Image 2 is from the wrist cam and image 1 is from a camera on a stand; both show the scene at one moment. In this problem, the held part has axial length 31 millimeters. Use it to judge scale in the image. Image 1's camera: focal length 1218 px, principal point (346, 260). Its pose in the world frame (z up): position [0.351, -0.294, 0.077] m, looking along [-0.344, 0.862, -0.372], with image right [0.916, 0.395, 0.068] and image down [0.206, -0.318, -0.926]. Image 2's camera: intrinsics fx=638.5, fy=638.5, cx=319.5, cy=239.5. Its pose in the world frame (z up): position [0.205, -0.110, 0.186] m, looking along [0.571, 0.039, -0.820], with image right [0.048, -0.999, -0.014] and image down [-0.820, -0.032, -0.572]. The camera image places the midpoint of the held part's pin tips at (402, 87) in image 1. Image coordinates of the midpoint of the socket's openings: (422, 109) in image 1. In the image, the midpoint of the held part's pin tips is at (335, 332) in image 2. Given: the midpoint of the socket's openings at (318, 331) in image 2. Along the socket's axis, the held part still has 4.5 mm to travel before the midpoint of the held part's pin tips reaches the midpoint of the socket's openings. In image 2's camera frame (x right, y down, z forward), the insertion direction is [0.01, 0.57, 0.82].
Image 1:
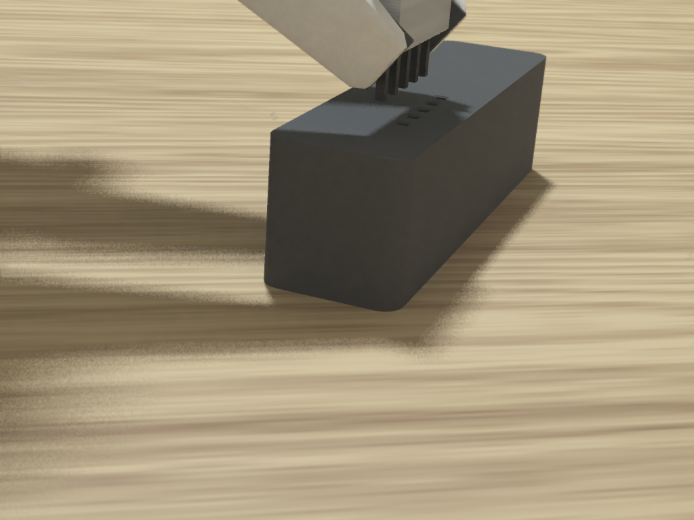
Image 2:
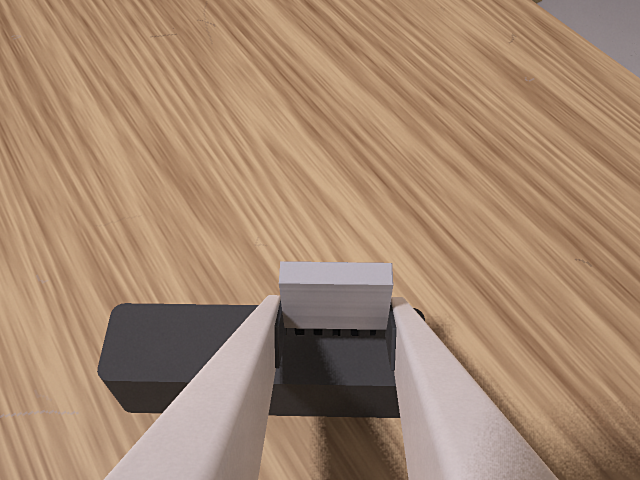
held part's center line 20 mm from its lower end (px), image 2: (335, 295)
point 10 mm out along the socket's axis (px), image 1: (427, 51)
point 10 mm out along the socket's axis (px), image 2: (318, 314)

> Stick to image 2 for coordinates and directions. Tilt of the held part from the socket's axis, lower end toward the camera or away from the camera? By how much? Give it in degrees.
0.0 degrees
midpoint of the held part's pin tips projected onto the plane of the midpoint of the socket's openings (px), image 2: (335, 339)
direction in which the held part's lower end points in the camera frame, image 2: [0.01, 0.57, 0.82]

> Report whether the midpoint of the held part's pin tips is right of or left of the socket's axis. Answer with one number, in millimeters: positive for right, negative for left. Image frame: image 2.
4.5
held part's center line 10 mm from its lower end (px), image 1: (407, 27)

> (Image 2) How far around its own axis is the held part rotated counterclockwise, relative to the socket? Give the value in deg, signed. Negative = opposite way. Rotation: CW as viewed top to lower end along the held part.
0.0
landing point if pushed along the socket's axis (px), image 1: (399, 113)

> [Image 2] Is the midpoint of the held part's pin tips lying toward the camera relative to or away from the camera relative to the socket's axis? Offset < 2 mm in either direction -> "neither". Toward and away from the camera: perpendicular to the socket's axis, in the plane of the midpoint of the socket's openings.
toward

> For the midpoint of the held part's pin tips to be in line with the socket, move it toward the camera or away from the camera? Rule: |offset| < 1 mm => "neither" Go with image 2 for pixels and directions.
away
